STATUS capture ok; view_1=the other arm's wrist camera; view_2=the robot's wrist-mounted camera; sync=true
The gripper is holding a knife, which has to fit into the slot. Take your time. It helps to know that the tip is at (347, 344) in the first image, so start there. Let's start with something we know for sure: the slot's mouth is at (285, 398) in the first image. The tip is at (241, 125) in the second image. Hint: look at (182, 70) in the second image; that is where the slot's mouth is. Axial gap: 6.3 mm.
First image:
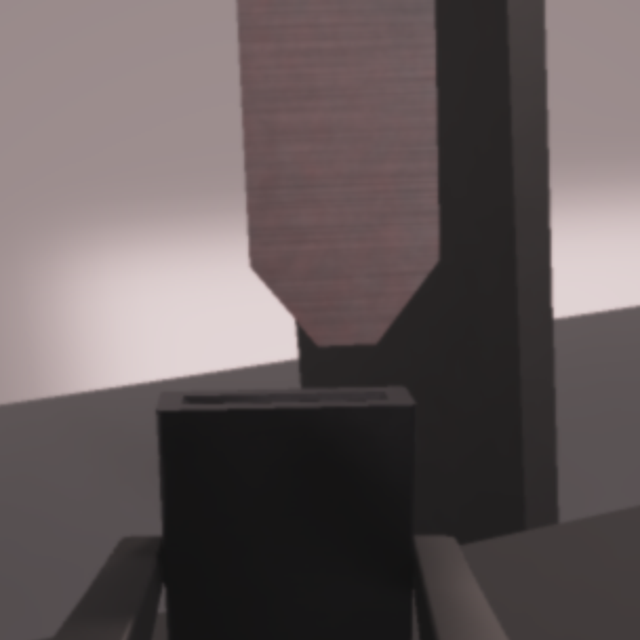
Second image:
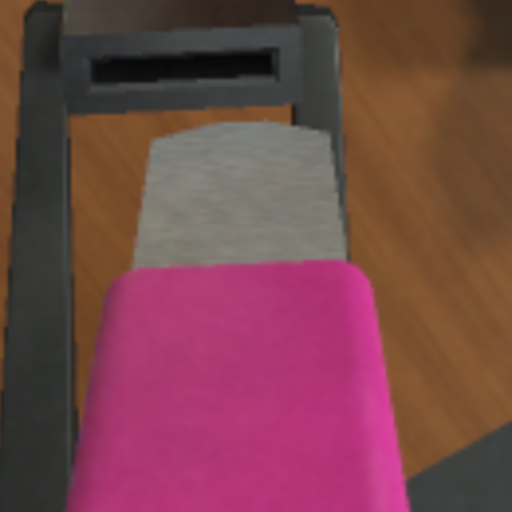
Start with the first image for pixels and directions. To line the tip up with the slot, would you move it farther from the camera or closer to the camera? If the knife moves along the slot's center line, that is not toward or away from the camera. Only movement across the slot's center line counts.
farther
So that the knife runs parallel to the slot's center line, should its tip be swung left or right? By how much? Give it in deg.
left, 2°
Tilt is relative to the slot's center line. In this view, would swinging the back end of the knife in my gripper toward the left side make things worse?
Yes
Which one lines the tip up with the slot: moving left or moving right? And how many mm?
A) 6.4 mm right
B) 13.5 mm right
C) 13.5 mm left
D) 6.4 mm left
D
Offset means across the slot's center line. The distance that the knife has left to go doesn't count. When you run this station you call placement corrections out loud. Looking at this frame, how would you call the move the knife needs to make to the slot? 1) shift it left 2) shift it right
1
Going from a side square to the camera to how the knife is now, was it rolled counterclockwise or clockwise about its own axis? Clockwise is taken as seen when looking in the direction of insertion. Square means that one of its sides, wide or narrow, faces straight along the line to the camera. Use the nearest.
counterclockwise
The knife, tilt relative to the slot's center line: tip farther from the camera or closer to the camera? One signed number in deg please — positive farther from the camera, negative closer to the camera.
-6
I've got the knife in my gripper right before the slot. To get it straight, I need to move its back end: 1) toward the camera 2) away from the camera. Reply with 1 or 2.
1
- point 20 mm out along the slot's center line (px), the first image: (282, 201)
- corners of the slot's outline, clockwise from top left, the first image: (189, 397), (378, 393), (381, 398), (188, 402)
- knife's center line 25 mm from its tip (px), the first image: (338, 82)
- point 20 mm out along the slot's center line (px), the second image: (182, 131)
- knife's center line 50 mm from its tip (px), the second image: (239, 260)
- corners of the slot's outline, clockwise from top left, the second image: (89, 63), (272, 54), (273, 78), (91, 87)
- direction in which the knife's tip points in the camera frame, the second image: [-0.03, -0.38, 0.92]
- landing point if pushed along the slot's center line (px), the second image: (239, 106)
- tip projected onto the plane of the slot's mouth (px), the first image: (347, 406)
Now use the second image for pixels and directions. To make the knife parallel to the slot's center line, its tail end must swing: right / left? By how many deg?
right, 1°
